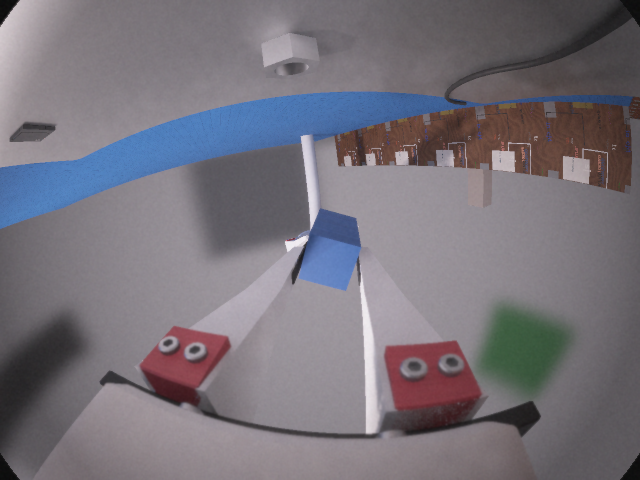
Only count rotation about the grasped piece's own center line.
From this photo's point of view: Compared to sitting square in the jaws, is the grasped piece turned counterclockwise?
no
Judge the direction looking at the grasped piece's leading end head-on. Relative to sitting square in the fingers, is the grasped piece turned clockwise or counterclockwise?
counterclockwise
